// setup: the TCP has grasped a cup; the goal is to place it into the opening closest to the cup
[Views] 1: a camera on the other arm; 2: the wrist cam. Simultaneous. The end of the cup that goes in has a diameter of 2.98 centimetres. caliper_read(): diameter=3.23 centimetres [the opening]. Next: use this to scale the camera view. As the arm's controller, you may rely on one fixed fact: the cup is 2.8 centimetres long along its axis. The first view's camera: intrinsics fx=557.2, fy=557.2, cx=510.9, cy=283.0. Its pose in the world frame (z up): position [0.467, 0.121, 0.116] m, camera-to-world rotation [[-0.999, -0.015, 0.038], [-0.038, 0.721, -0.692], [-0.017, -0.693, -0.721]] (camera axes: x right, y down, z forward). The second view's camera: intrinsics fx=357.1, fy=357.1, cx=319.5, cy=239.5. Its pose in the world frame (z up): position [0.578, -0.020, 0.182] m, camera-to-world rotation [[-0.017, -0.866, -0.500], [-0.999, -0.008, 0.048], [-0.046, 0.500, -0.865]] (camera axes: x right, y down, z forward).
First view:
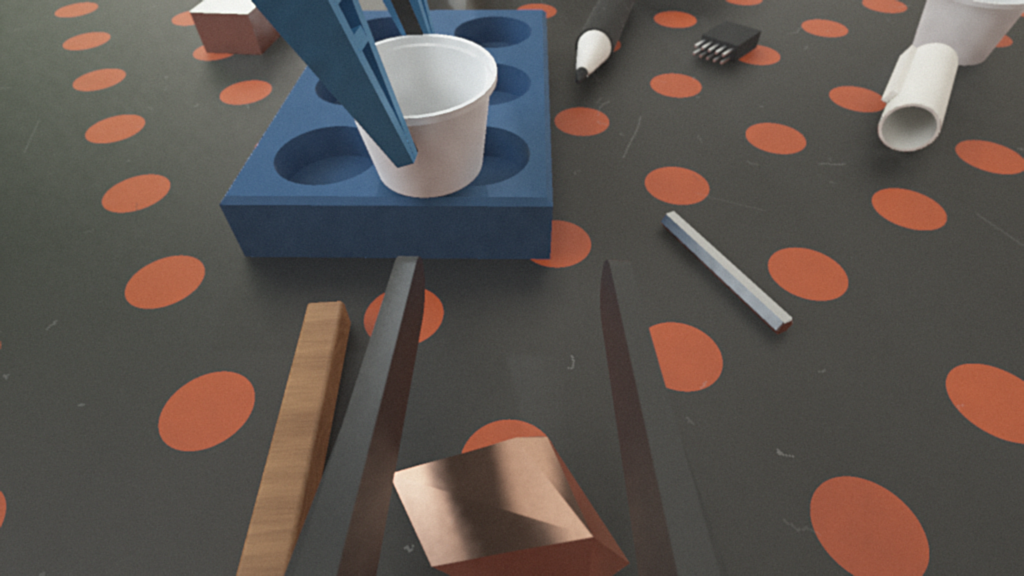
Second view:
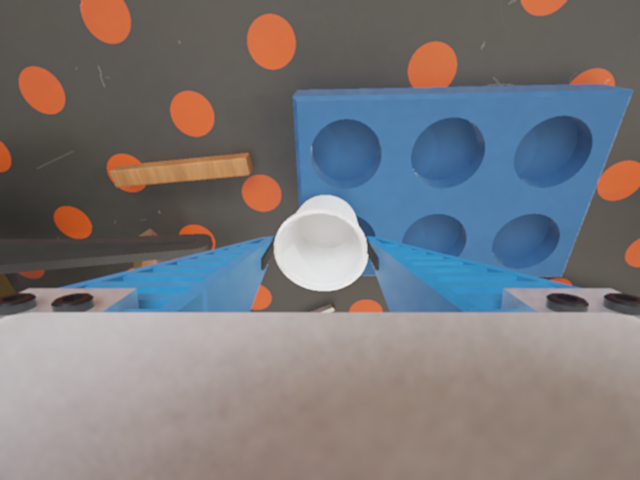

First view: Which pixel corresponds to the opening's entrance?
x=476, y=154

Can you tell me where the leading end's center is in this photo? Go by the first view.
x=430, y=163

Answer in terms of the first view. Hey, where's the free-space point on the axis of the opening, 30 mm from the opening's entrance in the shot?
x=469, y=56

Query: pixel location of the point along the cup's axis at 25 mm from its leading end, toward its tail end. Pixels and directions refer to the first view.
x=417, y=83

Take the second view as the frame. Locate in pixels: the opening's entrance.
x=344, y=242

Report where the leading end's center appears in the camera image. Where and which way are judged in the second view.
x=326, y=223

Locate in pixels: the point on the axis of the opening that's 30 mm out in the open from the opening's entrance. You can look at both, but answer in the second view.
x=345, y=276

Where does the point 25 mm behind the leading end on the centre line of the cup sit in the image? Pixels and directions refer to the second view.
x=321, y=249

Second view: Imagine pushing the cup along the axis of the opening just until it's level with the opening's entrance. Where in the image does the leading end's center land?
x=326, y=220

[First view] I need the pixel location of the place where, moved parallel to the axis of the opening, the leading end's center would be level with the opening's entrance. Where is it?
x=431, y=171

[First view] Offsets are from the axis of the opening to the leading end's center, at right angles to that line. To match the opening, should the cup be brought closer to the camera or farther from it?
Farther

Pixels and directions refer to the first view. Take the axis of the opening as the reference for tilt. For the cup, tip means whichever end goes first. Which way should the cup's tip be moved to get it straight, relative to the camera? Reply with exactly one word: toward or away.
toward
